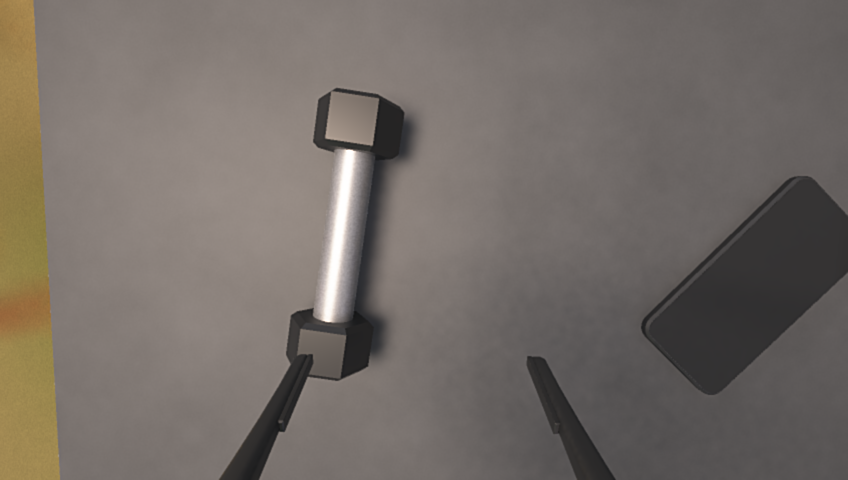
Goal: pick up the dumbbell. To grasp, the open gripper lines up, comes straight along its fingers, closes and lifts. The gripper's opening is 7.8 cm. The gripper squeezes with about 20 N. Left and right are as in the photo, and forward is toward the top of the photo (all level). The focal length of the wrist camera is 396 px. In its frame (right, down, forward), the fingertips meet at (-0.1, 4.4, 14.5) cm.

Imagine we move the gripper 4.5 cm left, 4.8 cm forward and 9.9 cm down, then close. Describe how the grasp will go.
It's held firmly, and lifts cleanly.
